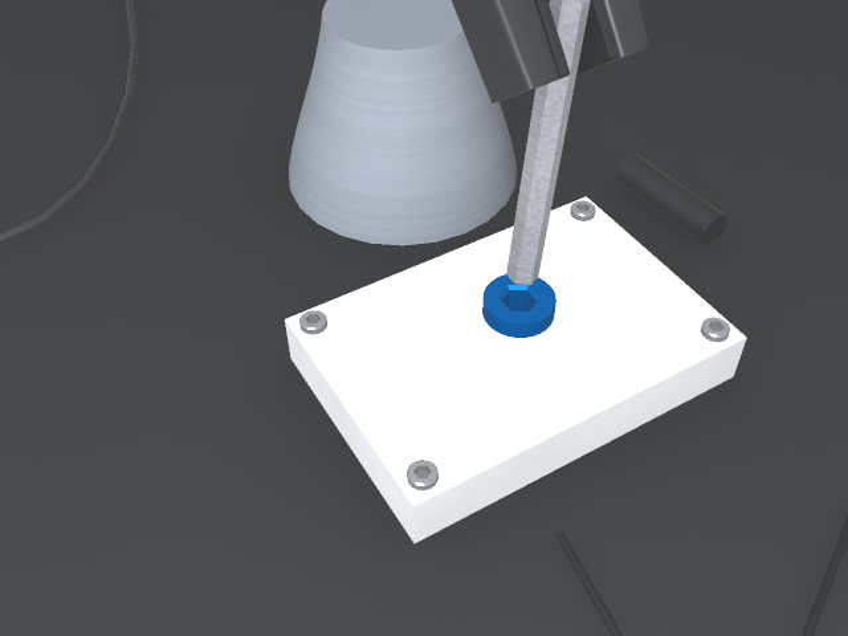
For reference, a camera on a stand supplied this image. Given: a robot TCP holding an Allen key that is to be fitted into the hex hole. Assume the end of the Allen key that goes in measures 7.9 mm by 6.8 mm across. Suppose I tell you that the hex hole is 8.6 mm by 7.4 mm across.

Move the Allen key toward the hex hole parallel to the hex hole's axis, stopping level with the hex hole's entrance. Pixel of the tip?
(520, 297)

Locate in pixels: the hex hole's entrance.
(519, 297)

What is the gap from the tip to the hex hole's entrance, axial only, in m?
0.0072 m

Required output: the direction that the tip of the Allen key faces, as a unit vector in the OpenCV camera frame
[-0.06, 0.75, 0.66]

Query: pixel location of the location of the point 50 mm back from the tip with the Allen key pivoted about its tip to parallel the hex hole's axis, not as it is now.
(538, 101)

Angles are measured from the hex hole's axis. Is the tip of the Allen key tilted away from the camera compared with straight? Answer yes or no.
no

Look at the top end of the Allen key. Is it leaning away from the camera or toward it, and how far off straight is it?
Away from the camera, 5 degrees

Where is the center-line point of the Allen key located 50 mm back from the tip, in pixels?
(554, 92)

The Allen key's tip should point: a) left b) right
b

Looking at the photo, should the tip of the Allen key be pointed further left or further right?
It should be pointed further right.

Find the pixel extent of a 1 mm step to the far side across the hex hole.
2.8

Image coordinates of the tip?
(522, 276)
